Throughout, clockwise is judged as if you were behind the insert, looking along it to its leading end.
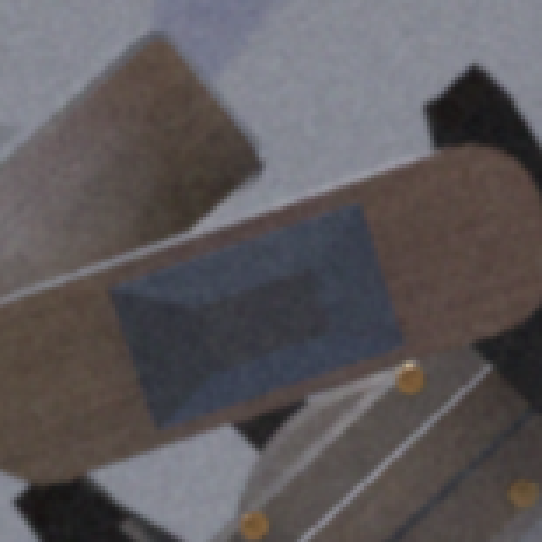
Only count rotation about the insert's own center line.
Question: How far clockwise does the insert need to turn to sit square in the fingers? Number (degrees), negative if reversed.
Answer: +24.6
